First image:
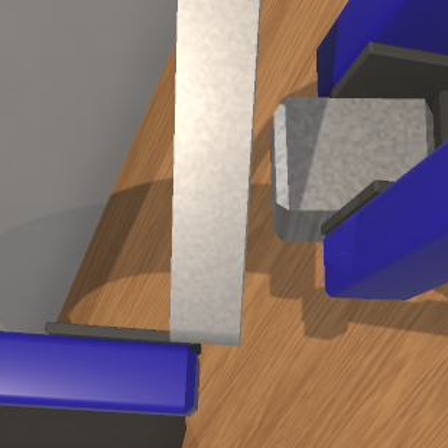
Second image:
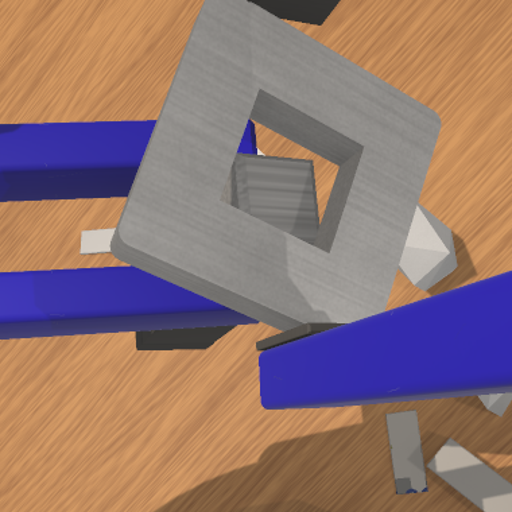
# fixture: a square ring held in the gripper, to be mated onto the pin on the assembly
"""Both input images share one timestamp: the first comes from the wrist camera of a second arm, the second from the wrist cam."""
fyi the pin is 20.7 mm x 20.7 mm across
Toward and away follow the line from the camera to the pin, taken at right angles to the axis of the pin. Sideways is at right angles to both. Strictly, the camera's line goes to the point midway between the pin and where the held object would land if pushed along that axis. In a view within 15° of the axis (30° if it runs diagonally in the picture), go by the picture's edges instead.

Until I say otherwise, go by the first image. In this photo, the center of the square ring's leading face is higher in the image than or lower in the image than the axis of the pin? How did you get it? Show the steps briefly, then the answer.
Leading end at (250, 158), pin at (273, 174)
Gap along the axis ≈ 4.4 mm
Pushed straight on, it lands at (273, 158)
Its miss has a component of 16.3 px toward the top of the picture
Scale that way ≈ 5.51 px/mm
Offset = 16.3 / 5.51 = 3.0 mm
So: higher
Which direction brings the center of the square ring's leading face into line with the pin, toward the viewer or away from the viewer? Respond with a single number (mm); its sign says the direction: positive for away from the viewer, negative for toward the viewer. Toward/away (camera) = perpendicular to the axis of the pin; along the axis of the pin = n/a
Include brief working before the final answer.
The first image: leading end at (250, 158), pin at (273, 174)
The second image: leading end at (274, 191), pin at (281, 193)
Let g be the gap along the axis, d the offset away from the first image's camera, and s the offset downward in the first image
s ≈ -3.0 mm
In the first image it looks 4.2 mm out along the axis: 1.0 g + 0.05 d = 4.2
In the second image it looks -1.7 mm across the axis (right is positive): 0.91 d - 0.41 s = -1.7
Solving: g = 4.4 mm, d = -3.2 mm
So: 3.2
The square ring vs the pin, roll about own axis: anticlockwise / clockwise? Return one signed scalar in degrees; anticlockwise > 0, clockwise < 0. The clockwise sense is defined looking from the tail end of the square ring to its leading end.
-23
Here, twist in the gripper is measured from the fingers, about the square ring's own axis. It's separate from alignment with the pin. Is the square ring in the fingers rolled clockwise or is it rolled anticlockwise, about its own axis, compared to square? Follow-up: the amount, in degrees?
clockwise, 22 degrees
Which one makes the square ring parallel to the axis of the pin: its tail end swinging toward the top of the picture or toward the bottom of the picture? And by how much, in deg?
down, 5 degrees
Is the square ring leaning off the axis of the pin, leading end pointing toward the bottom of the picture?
yes
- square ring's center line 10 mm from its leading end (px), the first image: (197, 152)
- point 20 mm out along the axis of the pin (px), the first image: (169, 174)
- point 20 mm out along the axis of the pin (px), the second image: (320, 152)
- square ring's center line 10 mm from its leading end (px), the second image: (291, 174)
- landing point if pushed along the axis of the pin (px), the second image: (266, 199)
